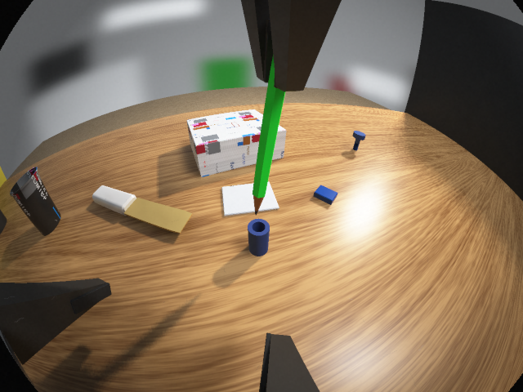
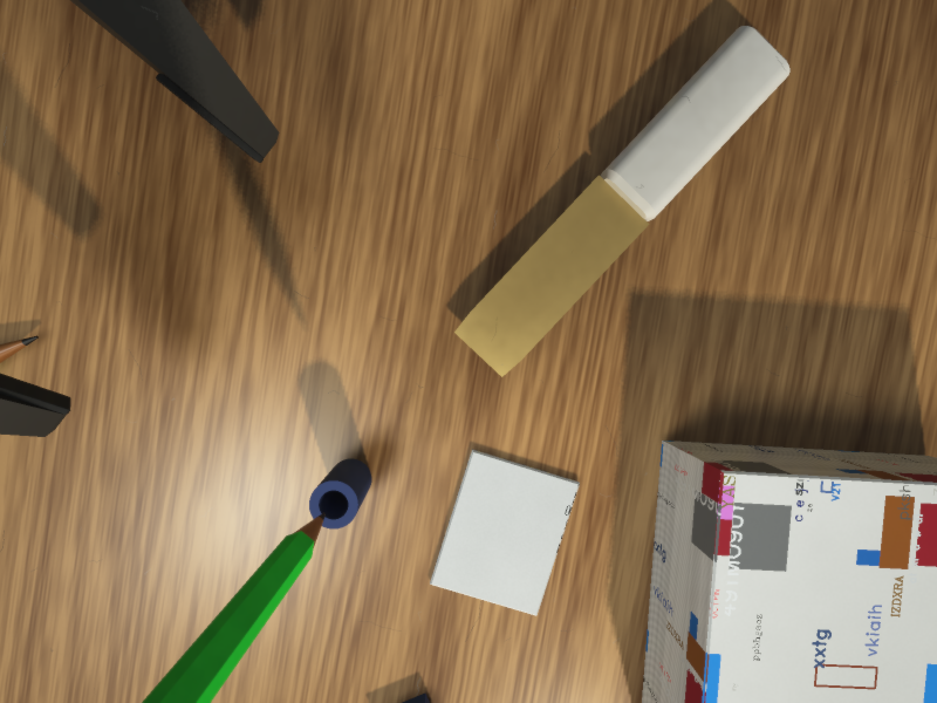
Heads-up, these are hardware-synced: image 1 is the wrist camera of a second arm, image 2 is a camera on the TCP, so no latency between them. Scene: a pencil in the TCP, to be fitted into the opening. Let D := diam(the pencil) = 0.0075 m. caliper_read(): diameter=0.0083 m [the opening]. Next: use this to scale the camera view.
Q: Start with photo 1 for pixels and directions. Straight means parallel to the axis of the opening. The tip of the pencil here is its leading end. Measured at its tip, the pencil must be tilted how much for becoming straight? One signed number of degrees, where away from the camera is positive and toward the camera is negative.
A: -2°
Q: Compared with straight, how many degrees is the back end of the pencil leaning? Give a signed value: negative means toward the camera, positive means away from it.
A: -2°
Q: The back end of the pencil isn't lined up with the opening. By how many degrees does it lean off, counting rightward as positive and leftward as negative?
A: +6°
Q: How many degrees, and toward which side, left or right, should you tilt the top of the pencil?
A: 6 degrees, left
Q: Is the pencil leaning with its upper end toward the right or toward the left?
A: Its upper end is leaning toward the right.
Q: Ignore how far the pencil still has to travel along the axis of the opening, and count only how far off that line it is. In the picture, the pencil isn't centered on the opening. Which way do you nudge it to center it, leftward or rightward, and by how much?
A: Rightward, 2 mm
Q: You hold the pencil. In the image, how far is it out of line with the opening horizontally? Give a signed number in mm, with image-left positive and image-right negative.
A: +2 mm
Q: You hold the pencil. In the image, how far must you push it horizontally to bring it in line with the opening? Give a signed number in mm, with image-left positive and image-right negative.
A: -2 mm
